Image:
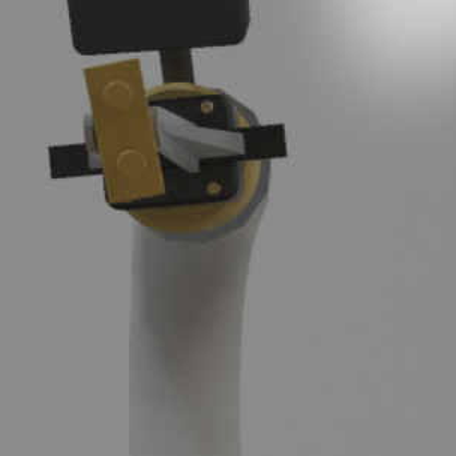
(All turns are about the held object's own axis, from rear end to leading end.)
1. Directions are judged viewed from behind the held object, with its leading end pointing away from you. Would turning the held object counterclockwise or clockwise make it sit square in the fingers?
counterclockwise
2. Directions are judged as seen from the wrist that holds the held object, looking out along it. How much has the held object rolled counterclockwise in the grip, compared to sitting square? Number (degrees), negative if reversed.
-5.7
